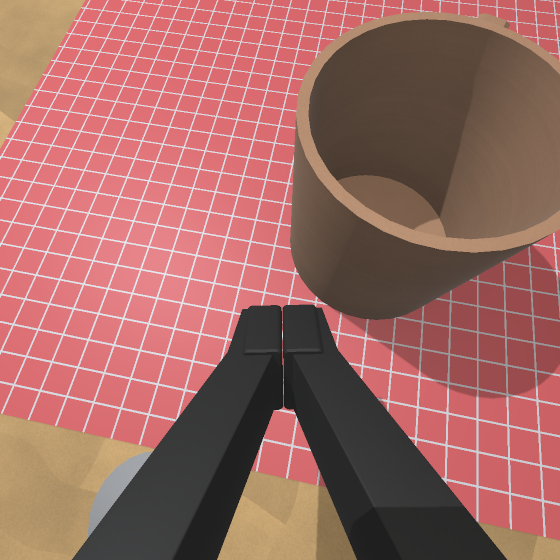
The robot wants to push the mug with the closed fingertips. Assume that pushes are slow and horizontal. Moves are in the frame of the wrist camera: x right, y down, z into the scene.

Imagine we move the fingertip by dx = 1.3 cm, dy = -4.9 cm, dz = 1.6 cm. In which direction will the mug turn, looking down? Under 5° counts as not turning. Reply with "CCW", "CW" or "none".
CW

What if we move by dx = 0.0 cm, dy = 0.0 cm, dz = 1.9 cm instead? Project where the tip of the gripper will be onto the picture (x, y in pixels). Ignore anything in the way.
[282, 325]
